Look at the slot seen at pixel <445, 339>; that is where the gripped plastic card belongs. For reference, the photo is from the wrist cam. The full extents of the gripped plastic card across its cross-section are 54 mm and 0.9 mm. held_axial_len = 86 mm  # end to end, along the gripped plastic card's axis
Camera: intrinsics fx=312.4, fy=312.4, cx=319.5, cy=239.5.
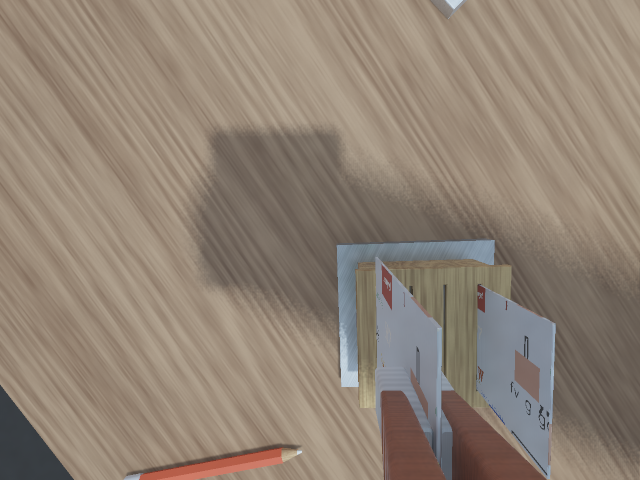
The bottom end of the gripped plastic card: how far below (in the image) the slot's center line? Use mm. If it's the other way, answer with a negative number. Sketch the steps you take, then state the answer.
Tip at (377, 314), slot at (445, 339)
Gap along the axis ≈ 9.8 mm
Pushed straight in, it lands at (374, 307)
Its miss has a component of 30.3 px toward the top of the picture
Scale that way ≈ 1.96 px/mm
Offset = 30.3 / 1.96 = 15.5 mm
=> -15.5
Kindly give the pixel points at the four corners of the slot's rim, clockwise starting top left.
(443, 286), (446, 286), (446, 390), (443, 390)
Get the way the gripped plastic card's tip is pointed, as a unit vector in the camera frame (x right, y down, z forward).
[0.05, -0.10, 0.99]
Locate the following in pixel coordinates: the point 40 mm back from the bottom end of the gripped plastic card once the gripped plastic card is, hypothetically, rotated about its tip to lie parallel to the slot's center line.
(393, 354)
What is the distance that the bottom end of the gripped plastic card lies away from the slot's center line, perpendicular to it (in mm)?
38.3 mm
